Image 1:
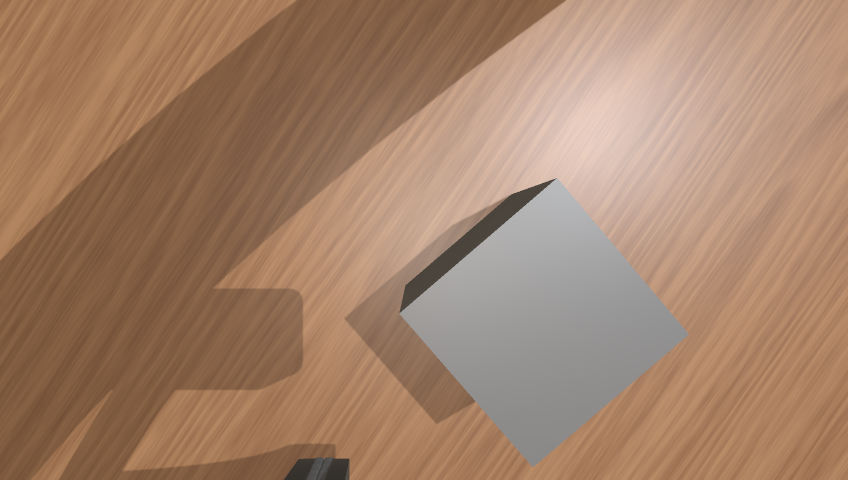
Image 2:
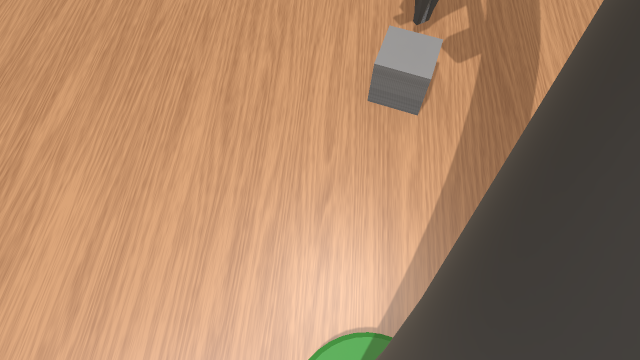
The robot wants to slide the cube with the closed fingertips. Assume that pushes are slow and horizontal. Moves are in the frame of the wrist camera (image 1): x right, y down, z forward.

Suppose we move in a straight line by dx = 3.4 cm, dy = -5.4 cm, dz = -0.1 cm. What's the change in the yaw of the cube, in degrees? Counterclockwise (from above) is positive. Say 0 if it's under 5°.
-35

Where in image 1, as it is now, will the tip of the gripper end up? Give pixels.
(448, 274)

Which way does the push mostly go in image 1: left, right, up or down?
up

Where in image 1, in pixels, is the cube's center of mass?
(520, 305)

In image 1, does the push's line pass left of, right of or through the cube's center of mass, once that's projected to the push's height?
Left of it
